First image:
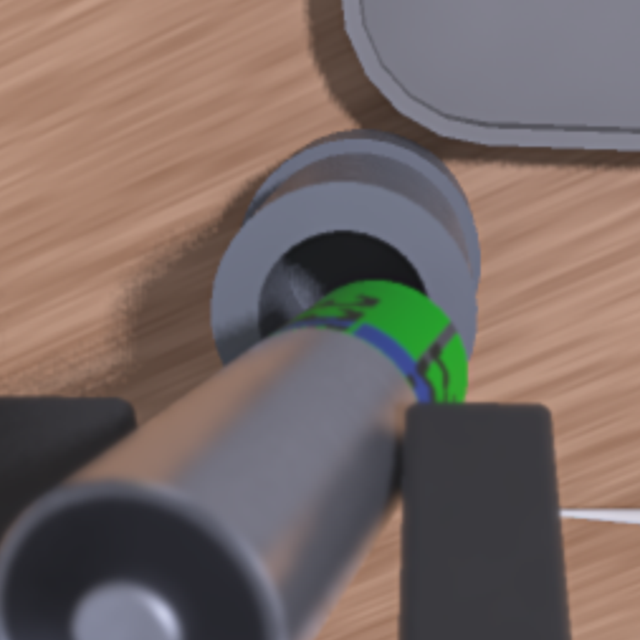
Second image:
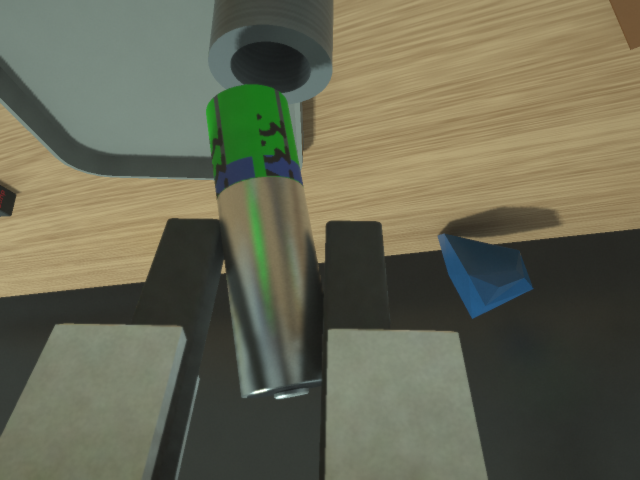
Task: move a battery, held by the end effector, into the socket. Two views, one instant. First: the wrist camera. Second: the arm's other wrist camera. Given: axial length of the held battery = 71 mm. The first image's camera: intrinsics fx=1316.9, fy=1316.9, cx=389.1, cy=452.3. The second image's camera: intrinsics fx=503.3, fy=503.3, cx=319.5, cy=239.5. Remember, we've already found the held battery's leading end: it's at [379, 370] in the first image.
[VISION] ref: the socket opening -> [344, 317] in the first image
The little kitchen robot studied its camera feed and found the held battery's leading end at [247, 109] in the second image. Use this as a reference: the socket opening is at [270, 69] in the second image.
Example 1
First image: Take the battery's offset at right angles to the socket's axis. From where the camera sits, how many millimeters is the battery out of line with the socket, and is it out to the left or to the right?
4.9 mm, to the right

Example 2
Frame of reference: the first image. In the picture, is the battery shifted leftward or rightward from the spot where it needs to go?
It's shifted rightward.

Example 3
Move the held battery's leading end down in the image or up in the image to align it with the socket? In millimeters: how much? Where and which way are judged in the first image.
3.0 mm up

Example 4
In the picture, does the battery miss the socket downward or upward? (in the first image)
It misses downward in the picture.

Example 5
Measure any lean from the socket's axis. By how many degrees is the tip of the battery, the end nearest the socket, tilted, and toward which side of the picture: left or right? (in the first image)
11.7° to the right

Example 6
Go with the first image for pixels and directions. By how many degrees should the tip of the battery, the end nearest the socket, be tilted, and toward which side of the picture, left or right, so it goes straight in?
11.7° to the left

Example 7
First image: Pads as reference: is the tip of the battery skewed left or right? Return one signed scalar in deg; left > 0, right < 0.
-11.6
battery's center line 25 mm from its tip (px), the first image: [319, 433]
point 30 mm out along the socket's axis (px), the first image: [327, 378]
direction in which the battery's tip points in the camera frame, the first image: [0.23, -0.30, 0.93]
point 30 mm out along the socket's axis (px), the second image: [264, 169]
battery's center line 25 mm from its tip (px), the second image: [261, 197]
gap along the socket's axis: 14.6 mm
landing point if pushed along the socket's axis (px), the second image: [251, 62]
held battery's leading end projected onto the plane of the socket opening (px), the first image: [382, 341]
